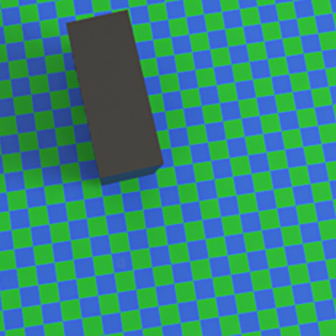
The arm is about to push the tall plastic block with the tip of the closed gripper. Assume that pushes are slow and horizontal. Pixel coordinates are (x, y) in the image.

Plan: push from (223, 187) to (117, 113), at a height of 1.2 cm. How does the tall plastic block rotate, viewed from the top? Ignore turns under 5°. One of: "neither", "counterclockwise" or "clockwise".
clockwise
